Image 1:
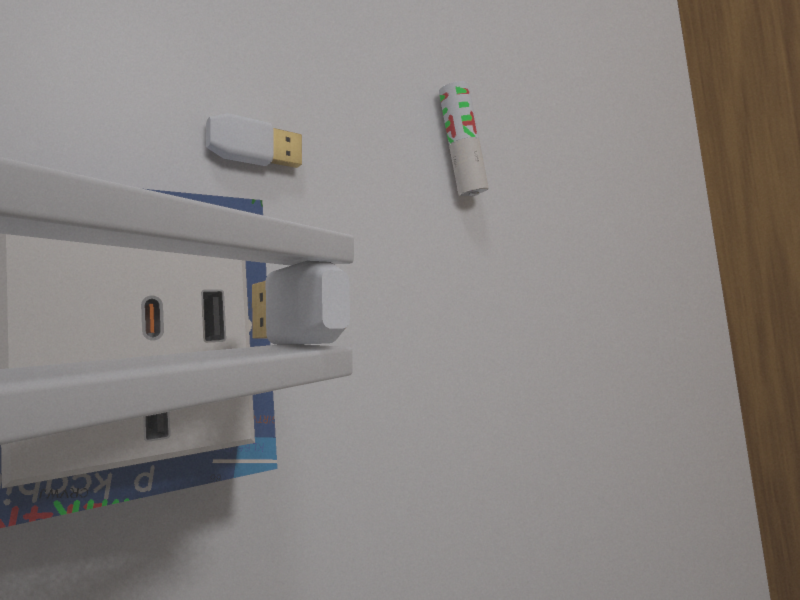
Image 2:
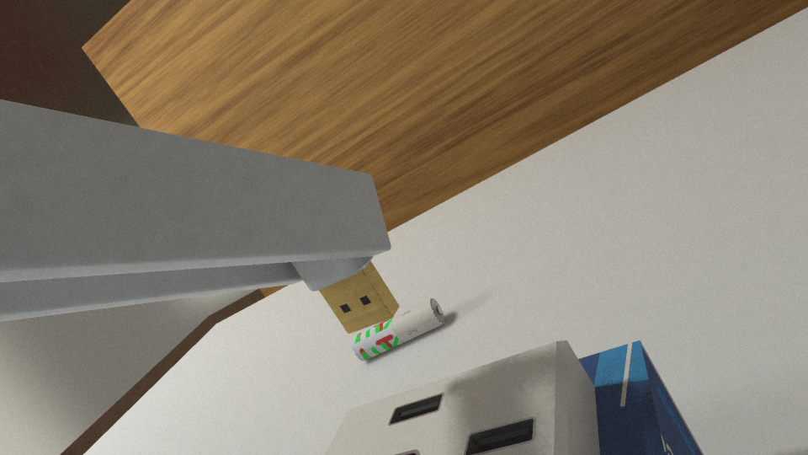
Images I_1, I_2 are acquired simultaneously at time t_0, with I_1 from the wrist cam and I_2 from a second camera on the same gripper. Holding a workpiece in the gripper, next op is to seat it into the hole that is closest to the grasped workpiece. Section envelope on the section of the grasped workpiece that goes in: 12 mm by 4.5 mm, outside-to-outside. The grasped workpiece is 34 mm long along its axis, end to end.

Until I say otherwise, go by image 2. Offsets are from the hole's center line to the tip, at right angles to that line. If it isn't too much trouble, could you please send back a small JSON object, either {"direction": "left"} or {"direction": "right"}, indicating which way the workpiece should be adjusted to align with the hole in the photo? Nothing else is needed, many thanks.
{"direction": "left"}

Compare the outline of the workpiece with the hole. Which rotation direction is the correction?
Counterclockwise

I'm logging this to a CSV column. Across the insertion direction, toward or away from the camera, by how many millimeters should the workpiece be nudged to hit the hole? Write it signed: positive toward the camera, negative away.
3.3

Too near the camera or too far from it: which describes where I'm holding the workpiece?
Too far from it.
